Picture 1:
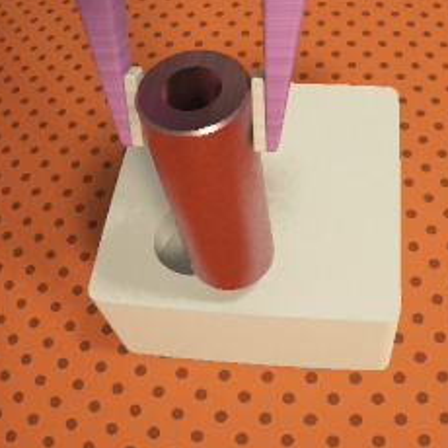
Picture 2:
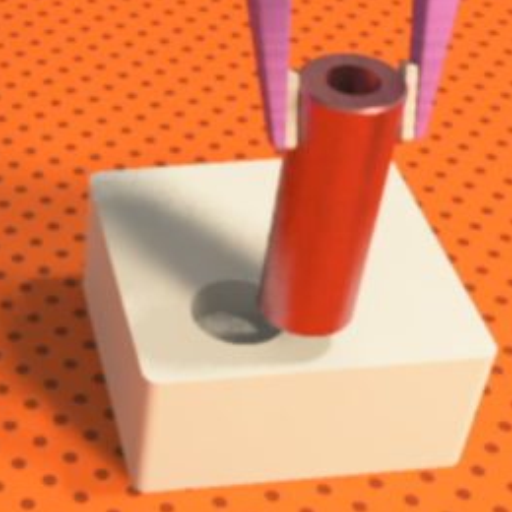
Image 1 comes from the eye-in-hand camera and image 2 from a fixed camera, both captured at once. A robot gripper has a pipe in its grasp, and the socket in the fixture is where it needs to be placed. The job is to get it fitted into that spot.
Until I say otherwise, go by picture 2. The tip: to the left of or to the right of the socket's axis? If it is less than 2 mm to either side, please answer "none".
right

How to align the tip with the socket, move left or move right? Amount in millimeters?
15 mm left

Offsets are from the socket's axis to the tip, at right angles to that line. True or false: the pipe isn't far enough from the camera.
True

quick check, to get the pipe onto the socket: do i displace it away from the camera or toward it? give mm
away from the camera, 3 mm
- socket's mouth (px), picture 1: (194, 237)
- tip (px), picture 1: (231, 251)
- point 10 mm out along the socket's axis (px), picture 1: (188, 218)
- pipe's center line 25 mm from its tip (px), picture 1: (217, 196)
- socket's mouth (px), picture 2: (239, 311)
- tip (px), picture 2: (305, 304)
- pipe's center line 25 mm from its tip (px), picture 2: (323, 218)
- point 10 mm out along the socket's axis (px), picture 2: (244, 279)
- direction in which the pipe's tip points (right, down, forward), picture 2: [0.01, 0.73, 0.68]
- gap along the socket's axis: 8 mm
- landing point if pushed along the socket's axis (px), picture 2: (299, 330)
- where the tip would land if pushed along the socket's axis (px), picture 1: (235, 267)
